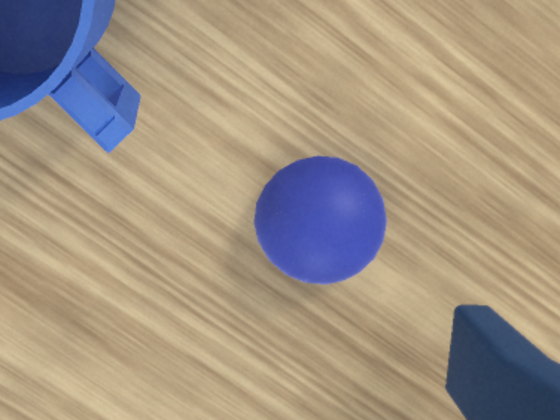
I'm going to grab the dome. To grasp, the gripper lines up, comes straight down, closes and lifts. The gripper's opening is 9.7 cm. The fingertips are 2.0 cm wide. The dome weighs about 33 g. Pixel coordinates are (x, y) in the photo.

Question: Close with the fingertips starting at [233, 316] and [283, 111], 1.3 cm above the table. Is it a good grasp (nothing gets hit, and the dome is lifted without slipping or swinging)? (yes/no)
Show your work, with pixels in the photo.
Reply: Way in: clear.
The fingers overlap it by 0.9 cm from their tips.
They only catch its edge, so the first finger pushes it aside.
Answer: no
